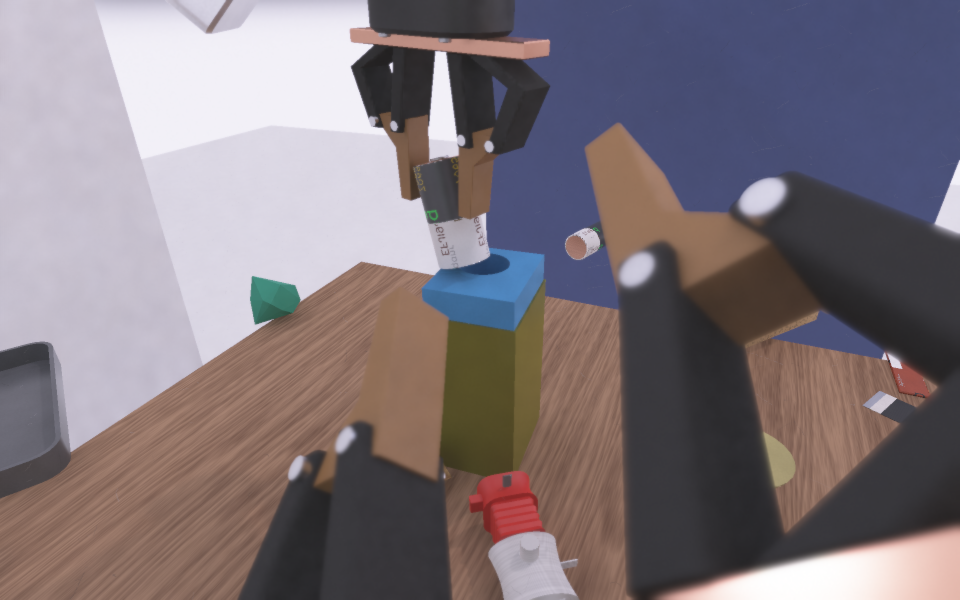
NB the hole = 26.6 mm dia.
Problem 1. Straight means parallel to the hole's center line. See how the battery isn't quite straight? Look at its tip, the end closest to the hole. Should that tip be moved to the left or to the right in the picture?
Left
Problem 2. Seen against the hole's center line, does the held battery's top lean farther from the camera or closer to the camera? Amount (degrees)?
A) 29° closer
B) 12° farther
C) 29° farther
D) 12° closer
B
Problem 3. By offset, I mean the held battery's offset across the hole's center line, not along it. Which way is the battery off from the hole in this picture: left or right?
left
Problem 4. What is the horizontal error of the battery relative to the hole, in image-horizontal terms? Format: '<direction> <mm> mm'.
left 9.5 mm
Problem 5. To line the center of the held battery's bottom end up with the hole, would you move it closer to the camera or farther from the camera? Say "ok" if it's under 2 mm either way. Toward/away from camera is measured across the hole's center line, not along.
Farther
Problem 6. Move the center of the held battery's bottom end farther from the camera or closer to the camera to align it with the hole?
Farther
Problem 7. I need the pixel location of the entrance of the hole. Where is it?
[483, 263]
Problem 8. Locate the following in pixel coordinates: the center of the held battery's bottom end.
[464, 261]
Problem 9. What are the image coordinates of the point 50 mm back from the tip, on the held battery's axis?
[439, 159]
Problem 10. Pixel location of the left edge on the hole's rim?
[457, 264]
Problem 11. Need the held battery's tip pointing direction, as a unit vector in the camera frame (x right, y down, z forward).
[0.23, 0.94, 0.27]
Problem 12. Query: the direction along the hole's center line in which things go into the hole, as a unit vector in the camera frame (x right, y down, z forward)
[0.01, 0.88, 0.47]
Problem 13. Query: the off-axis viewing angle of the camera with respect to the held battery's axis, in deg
79°
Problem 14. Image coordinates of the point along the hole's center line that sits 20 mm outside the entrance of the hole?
[483, 226]
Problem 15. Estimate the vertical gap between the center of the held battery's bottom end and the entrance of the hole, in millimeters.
3.8 mm
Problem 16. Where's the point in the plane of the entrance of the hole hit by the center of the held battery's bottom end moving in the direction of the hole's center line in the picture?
[464, 268]
